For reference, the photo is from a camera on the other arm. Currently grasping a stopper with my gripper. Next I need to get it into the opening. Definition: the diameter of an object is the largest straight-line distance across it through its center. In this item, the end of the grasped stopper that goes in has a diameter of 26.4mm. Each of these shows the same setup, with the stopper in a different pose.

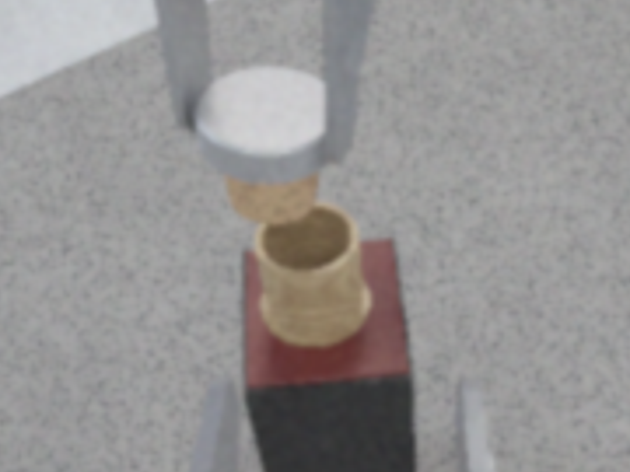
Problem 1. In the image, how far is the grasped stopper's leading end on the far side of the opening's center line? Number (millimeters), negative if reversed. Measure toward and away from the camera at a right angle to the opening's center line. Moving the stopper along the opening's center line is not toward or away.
-4.5
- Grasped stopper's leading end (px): [273, 195]

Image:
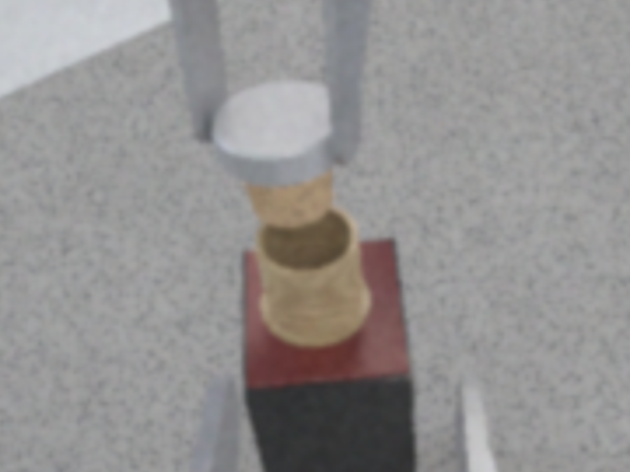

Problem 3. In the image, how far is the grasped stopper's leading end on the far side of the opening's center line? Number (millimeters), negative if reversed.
+6.5
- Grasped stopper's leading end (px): [292, 200]

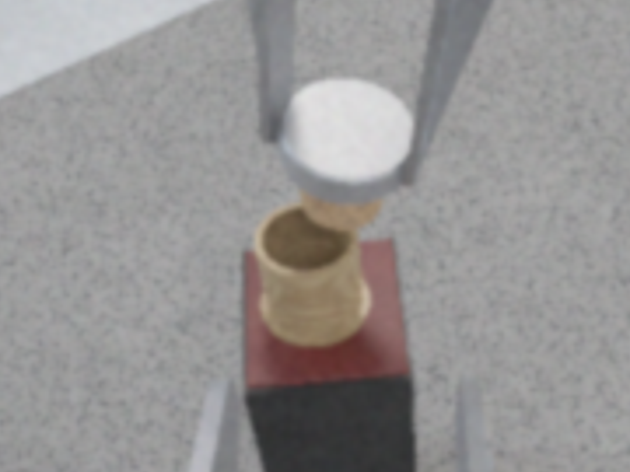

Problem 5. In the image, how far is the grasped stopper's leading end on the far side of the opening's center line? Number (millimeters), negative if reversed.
+3.8
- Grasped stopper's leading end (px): [341, 197]

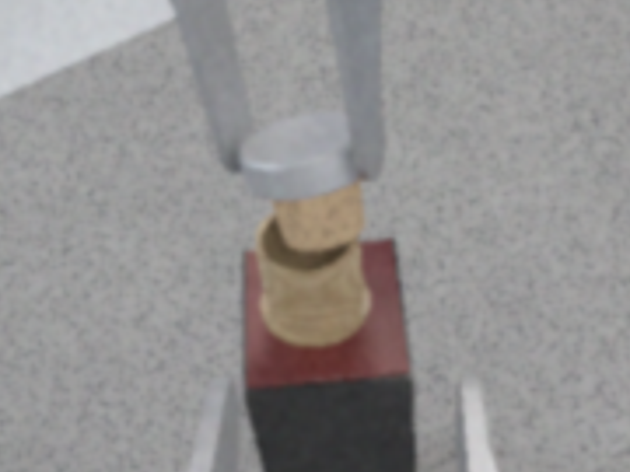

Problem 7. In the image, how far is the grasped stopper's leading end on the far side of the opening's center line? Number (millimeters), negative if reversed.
-2.5
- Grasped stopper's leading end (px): [325, 230]

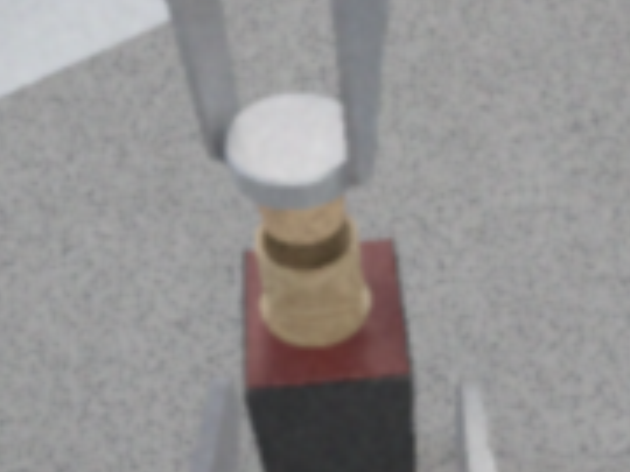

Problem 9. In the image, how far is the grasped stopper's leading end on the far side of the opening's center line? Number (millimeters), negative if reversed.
0.0
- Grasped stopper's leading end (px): [303, 213]

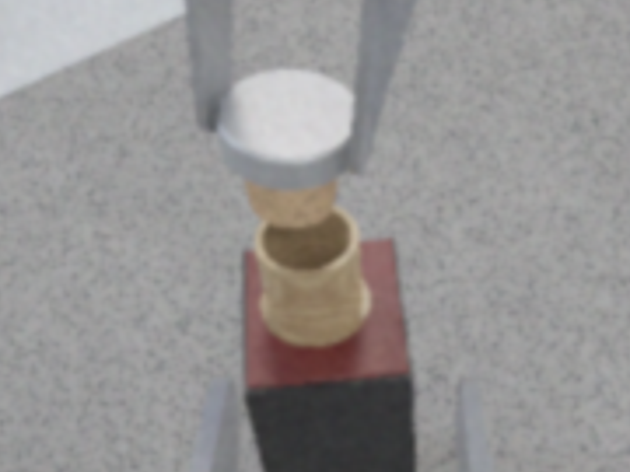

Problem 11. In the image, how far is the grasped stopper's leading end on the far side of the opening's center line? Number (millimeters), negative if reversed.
-5.2
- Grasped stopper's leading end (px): [292, 197]

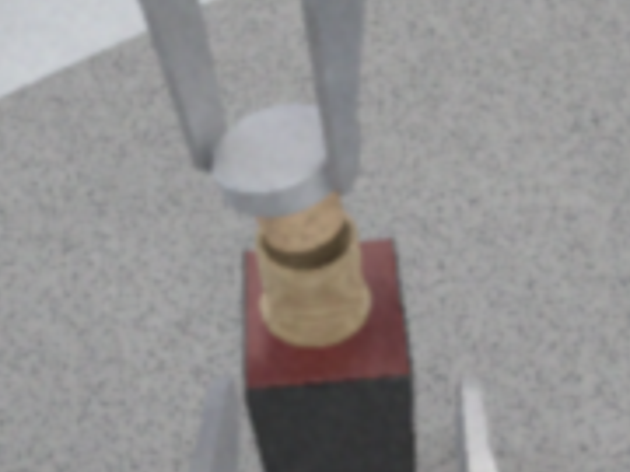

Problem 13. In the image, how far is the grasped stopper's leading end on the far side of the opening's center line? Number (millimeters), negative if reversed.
0.0
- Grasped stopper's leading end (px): [304, 222]
